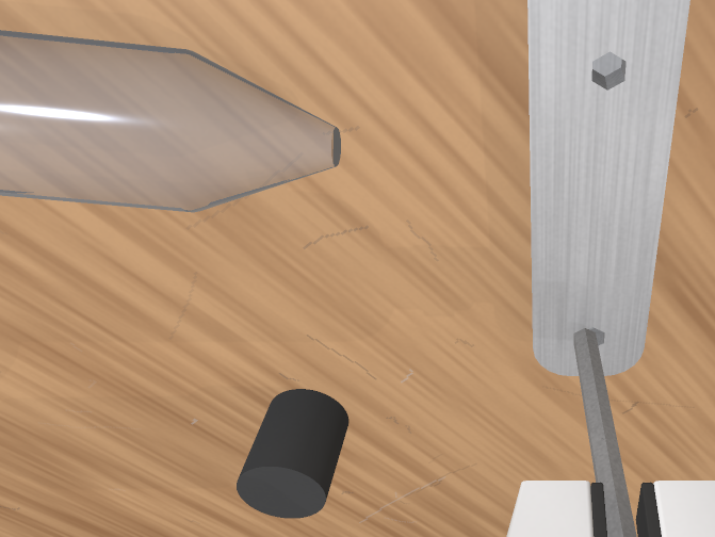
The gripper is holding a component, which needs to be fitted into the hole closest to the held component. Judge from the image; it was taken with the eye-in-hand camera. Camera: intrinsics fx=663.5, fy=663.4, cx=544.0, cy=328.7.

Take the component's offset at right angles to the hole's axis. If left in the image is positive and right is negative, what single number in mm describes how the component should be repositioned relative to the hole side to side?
-1.4 mm

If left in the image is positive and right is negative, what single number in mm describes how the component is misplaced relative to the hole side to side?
+1.4 mm

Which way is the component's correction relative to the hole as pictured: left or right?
Right

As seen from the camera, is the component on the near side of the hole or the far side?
near

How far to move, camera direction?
1.6 mm away from the camera.

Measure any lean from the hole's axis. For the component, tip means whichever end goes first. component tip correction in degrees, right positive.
4

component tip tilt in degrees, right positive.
-4
